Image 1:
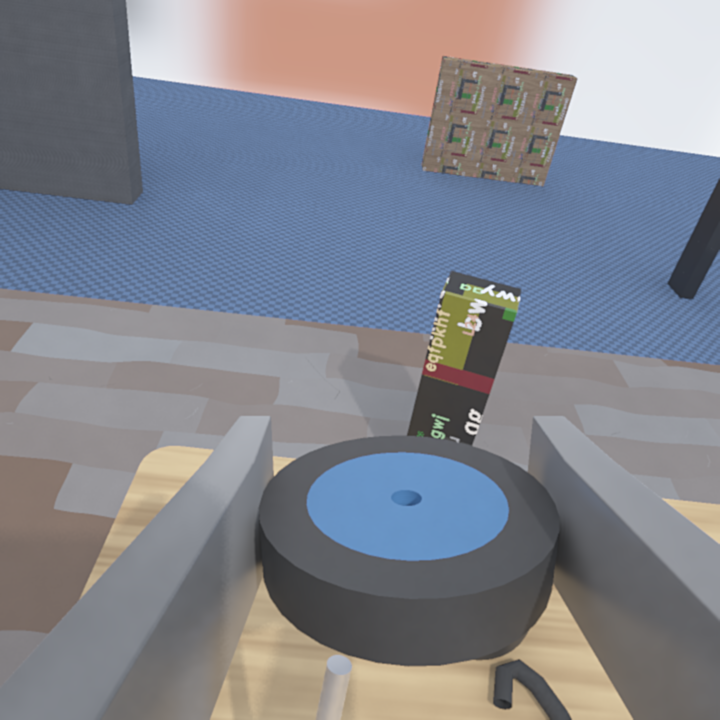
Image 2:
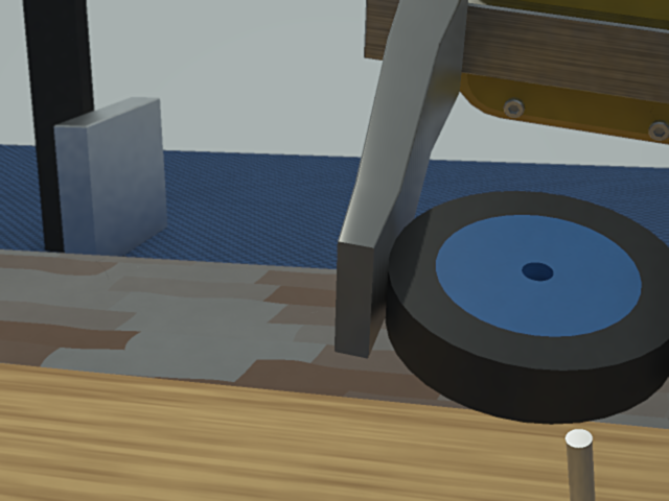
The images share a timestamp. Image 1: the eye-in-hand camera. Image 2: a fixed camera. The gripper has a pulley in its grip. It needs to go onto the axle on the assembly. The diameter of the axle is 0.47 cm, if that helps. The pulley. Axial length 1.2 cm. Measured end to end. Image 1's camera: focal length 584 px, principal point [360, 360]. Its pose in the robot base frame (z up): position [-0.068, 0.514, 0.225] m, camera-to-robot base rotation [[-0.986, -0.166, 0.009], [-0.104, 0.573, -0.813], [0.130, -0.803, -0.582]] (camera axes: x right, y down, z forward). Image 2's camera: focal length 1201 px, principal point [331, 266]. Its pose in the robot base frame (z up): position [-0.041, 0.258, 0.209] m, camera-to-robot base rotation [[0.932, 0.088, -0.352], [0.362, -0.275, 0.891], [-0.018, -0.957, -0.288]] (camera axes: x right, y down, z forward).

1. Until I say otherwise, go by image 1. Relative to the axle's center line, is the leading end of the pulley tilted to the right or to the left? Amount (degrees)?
10° right

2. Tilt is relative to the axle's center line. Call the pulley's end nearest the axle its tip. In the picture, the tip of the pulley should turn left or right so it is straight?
left

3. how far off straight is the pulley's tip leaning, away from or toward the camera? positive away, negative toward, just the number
+3°

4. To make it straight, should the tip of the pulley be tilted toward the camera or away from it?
The tip should be tilted 3° toward the camera.
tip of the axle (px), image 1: [339, 664]
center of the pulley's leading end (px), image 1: [404, 557]
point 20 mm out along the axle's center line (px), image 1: [358, 574]
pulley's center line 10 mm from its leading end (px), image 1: [406, 507]
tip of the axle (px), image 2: [578, 438]
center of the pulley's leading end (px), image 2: [529, 327]
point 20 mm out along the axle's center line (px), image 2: [573, 353]
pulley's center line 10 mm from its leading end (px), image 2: [536, 280]
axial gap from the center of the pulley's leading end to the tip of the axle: 25.0 mm
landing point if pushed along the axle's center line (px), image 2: [538, 433]
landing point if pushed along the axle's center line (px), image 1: [377, 671]
